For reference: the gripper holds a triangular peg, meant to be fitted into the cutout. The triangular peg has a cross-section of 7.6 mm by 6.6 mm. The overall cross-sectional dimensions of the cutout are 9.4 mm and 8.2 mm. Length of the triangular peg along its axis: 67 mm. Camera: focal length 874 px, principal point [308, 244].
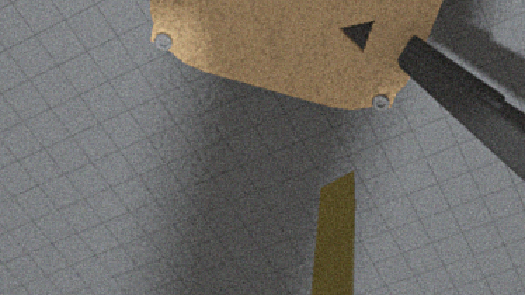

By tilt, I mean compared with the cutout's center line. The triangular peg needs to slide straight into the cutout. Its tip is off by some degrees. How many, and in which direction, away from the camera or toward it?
4 degrees, away from the camera.

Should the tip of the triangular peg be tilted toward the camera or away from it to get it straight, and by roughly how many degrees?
Toward the camera, 4°

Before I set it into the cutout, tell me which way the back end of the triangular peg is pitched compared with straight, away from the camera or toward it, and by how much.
Toward the camera by 4°

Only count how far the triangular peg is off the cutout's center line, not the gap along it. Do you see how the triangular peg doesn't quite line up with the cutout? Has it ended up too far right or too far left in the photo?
It's ended up too far left.

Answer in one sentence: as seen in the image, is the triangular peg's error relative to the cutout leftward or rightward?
Its error is leftward.

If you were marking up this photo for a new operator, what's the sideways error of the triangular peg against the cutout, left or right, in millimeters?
Left, 2 mm

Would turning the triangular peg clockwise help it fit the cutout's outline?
Yes.

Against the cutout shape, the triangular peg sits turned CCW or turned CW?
CCW

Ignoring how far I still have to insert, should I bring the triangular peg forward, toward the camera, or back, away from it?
I should bring it forward.

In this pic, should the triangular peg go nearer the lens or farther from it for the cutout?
Nearer

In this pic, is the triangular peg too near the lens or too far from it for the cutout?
Too far
